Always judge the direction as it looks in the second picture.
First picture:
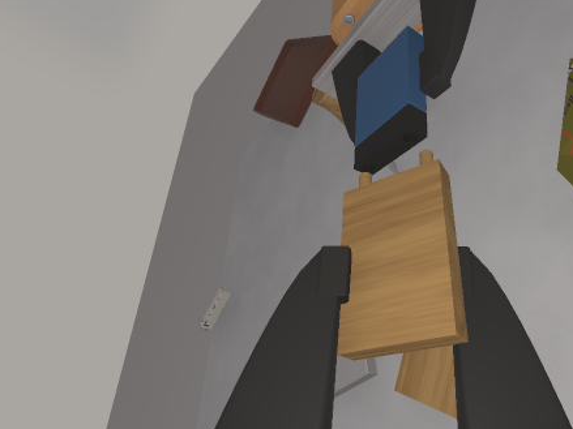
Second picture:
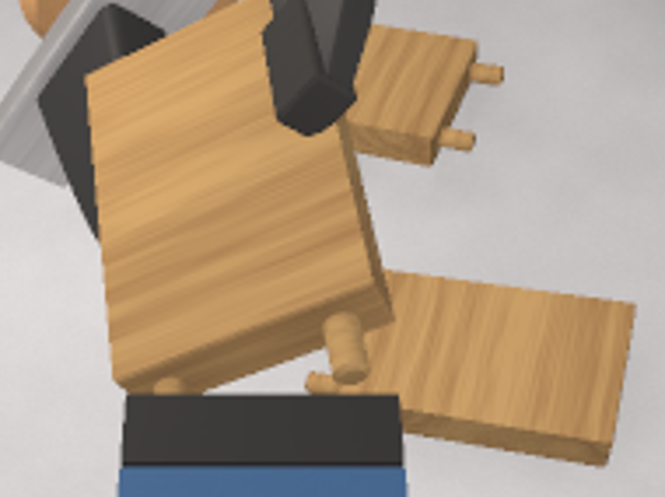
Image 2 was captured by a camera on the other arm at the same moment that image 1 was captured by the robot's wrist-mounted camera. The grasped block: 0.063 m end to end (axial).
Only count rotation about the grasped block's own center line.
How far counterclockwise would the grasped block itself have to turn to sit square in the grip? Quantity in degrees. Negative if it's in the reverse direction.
+28

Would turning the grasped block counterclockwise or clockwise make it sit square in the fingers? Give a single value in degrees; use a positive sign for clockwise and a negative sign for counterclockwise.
-28
